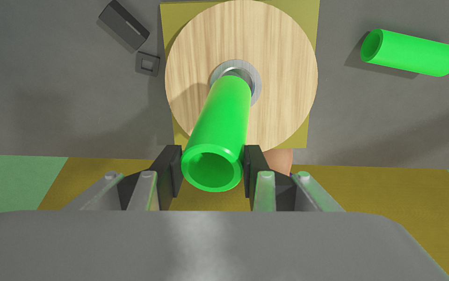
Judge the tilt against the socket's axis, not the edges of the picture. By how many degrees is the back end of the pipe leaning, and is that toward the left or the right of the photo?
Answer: 7°, toward the left.

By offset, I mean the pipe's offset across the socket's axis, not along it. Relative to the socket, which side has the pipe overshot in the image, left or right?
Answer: Left

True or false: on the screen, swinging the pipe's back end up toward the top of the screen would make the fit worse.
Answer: False

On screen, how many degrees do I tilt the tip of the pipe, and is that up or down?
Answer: 15°, down

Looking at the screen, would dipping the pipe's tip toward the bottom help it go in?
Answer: Yes
